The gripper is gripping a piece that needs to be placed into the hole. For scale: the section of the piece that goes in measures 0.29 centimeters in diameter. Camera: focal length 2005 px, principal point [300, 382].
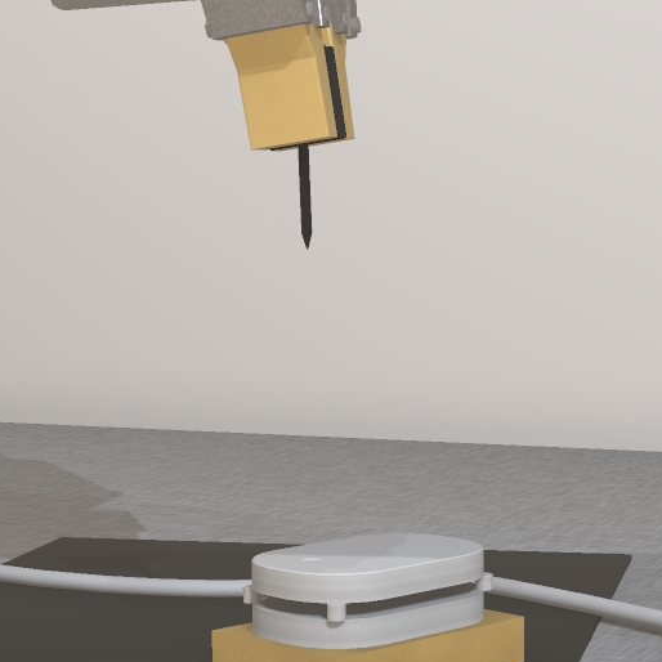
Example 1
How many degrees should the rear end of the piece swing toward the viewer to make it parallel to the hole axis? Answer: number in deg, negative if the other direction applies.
-2
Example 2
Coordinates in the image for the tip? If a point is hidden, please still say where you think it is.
[307, 249]
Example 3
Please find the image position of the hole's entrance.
[311, 560]
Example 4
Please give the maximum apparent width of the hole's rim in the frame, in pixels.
19 px
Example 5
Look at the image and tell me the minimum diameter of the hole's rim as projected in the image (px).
3 px
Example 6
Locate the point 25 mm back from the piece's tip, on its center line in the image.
[303, 157]
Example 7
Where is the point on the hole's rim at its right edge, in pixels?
[321, 559]
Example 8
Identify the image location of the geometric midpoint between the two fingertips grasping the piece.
[303, 144]
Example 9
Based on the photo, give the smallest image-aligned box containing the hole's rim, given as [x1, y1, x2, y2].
[302, 558, 321, 561]
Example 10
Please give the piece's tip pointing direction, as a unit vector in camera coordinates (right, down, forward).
[0.04, 0.99, 0.12]
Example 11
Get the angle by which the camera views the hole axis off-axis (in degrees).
80 deg
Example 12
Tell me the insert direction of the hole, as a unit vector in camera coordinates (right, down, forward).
[0.01, 1.00, 0.09]
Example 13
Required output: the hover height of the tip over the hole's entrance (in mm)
85.7 mm
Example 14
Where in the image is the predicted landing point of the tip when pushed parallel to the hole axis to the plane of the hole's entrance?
[311, 559]
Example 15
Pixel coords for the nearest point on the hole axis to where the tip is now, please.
[307, 249]
